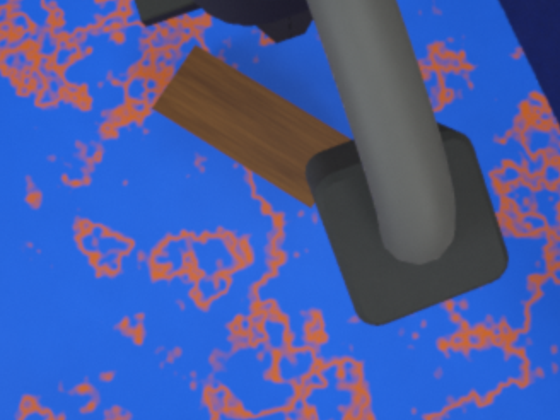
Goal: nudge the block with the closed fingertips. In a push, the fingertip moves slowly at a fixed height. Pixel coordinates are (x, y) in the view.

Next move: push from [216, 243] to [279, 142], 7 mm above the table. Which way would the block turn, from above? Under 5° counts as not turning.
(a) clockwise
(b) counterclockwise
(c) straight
b
